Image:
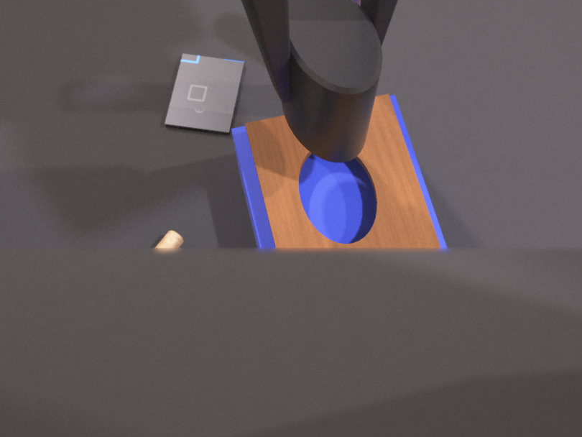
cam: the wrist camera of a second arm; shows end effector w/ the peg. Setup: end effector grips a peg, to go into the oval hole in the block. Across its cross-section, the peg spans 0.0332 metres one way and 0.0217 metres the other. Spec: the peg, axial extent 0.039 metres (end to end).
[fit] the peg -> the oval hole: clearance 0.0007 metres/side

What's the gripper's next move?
Tilt the peg's top 3° further from the camera, pivoting on its lower end. Turn it 12° clockwise, as seen from its top. Shift the peg 6 mm to the right and 14 mm nearer to the camera. Then guide it straight in.
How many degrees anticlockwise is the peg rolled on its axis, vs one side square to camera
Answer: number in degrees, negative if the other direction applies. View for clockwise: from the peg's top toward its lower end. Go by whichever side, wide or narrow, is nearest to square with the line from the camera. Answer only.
31
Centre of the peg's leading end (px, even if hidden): x=323, y=114
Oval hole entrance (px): x=337, y=192
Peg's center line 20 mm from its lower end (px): x=327, y=77
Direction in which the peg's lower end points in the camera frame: [-0.07, 0.35, 0.93]
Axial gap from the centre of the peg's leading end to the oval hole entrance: 21 mm
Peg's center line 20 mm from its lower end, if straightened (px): x=325, y=74
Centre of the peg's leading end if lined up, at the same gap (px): x=340, y=159
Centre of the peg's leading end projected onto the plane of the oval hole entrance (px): x=322, y=150
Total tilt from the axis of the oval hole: 3°
